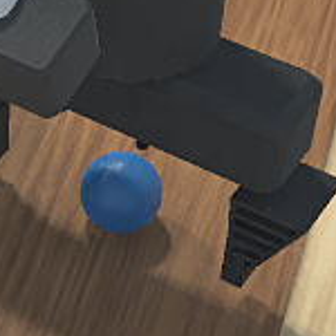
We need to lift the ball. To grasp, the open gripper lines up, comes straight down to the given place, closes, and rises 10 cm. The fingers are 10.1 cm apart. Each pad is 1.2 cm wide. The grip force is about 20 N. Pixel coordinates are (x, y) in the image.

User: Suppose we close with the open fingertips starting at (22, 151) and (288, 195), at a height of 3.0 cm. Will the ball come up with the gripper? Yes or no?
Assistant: No
